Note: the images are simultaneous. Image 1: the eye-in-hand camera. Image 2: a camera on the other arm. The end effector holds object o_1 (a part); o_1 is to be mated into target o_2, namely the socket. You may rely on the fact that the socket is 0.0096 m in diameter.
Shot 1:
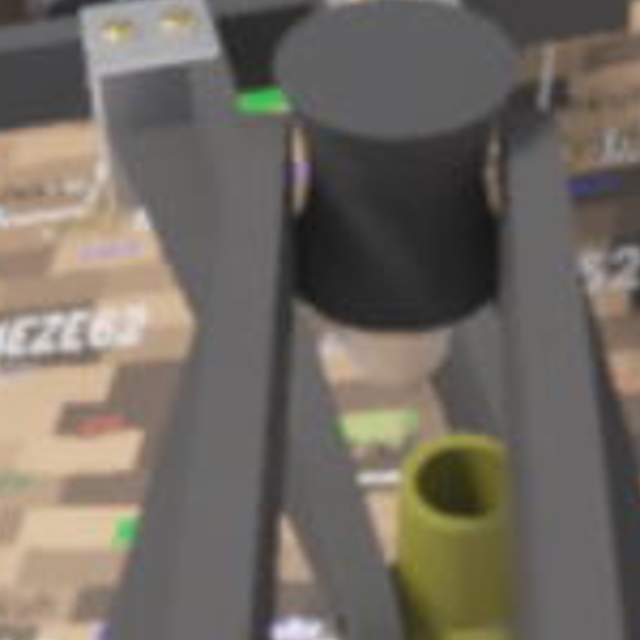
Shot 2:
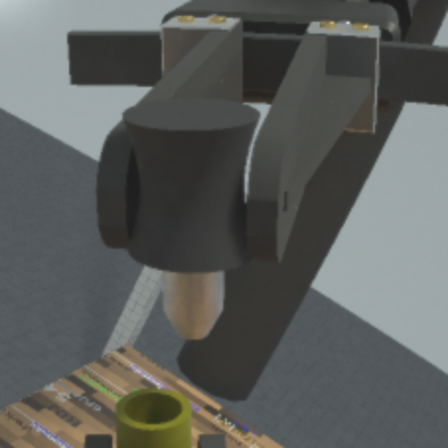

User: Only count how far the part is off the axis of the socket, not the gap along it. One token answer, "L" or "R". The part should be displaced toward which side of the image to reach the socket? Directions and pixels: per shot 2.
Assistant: L
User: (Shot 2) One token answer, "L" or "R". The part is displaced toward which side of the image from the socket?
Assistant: R
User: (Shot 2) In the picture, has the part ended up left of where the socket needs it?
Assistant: No
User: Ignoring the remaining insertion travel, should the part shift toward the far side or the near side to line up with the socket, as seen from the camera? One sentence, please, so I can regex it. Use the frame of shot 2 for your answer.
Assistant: It should shift toward the far side.
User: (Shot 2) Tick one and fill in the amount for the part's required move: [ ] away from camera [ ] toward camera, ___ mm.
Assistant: Away from camera, 1.1 mm
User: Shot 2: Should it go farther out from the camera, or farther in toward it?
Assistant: Farther out from the camera, 1.1 mm.
